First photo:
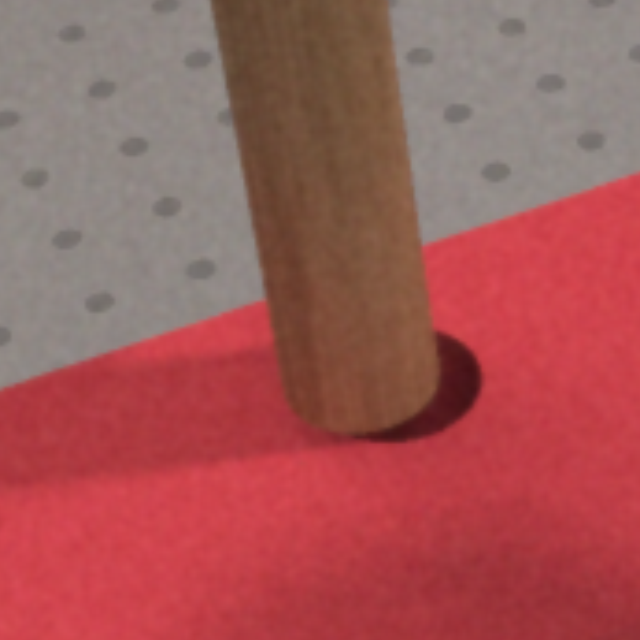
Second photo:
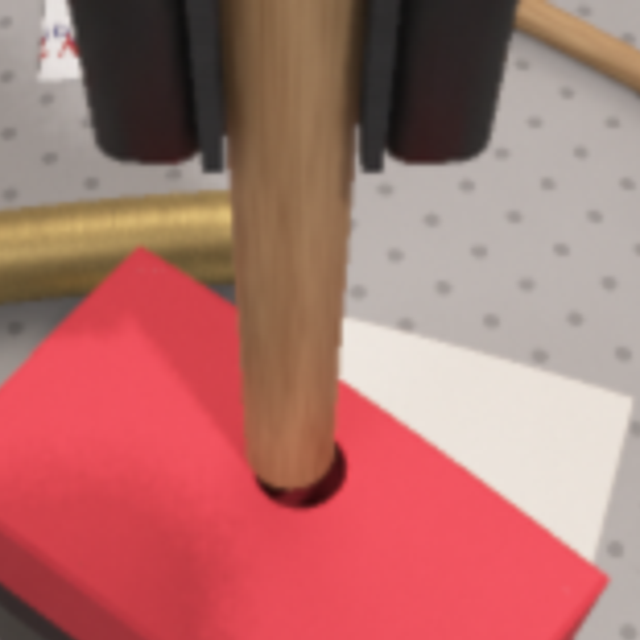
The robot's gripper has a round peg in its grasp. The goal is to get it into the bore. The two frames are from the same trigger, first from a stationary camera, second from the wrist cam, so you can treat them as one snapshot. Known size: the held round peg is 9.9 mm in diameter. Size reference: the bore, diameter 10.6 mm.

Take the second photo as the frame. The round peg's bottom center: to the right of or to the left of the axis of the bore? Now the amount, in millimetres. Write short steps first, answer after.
Bottom at x=289, y=449, bore at x=300, y=467
Gap along the axis ≈ 0.8 mm
Pushed straight in, it lands at x=289, y=452
Its miss has a component of 10.7 px left
Scale that way ≈ 8.96 px/mm
Offset = 10.7 / 8.96 = 1.2 mm
Answer: left, 1.2 mm
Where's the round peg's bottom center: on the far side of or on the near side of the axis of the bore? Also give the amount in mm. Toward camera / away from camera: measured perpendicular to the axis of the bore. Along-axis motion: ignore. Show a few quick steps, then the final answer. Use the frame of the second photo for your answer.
The second photo: bottom at x=289, y=449, bore at x=300, y=467
The first photo: bottom at x=361, y=378, bore at x=398, y=383
Let g be the gap along the axis, d the offset away from the second photo's camera, and s the offset to the right in the second photo
s ≈ -1.2 mm
In the second photo it looks 2.1 mm out along the axis: 0.41 g + 0.91 d + 0.01 s = 2.1
In the first photo it looks 0.7 mm out along the axis: 0.73 g + 0.4 d + 0.56 s = 0.7
Solving: g = 0.8 mm, d = 2.0 mm
Answer: far side, 2.0 mm
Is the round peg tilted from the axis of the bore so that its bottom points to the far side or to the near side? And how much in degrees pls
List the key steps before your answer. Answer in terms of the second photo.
If it were straight, the round peg would be seen about 25° from end-on
It's seen about 25° from end-on
Its upper end leans 25 - 25 = 0°
Answer: 0°
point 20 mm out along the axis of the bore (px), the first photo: x=360, y=137
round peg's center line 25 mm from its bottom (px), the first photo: x=309, y=61
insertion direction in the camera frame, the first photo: [0.02, 0.69, 0.73]
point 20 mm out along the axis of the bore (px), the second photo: x=301, y=386
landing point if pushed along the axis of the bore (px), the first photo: x=362, y=387
